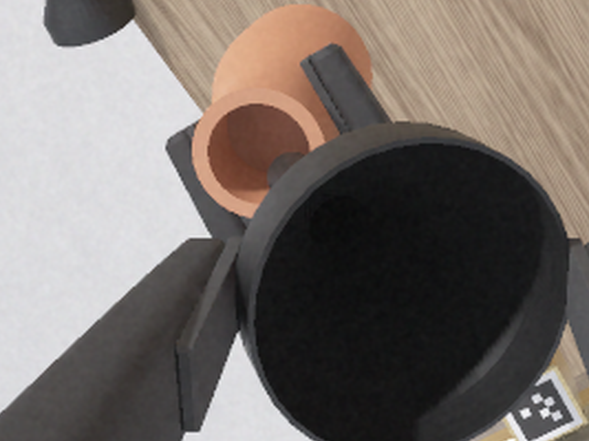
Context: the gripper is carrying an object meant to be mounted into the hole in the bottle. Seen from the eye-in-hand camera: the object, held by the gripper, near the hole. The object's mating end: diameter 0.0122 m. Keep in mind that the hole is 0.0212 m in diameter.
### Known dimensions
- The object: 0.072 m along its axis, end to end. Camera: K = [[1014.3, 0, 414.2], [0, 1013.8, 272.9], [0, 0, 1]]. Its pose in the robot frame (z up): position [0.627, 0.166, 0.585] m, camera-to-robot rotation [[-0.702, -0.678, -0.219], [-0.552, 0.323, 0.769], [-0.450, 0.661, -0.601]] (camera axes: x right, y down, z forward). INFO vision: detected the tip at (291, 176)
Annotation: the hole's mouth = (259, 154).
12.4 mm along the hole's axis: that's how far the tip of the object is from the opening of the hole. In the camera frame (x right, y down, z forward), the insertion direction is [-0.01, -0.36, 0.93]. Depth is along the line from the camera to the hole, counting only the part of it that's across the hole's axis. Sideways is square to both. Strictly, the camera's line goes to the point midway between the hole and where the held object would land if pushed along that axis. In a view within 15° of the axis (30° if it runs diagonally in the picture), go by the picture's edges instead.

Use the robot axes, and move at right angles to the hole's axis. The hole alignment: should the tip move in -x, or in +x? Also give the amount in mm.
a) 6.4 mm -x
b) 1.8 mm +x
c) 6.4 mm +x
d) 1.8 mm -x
c
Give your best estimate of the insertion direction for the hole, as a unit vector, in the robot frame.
[0.04, 0.61, -0.79]
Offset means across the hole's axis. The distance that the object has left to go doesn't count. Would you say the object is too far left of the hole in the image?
No
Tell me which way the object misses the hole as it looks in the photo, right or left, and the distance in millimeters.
Right, 7.6 millimeters
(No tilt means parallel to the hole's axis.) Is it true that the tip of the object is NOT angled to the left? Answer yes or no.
no
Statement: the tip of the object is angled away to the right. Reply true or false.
false
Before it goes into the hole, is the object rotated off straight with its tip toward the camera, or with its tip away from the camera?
It's rotated with its tip away from the camera.
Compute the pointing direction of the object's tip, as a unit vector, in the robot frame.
[0.27, 0.76, -0.59]
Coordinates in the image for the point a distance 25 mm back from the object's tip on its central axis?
(325, 211)
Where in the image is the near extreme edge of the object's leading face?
(301, 153)
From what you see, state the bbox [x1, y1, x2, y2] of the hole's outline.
[207, 104, 310, 203]
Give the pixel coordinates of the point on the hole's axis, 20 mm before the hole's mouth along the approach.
(244, 181)
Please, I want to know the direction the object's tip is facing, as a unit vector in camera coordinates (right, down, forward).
[-0.34, -0.32, 0.88]
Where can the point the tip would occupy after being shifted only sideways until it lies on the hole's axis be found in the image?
(250, 170)
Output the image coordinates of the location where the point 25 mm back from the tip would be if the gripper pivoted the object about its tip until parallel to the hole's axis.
(276, 215)
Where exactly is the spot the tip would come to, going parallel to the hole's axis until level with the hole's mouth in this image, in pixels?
(298, 160)
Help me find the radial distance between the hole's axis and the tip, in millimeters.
8.0
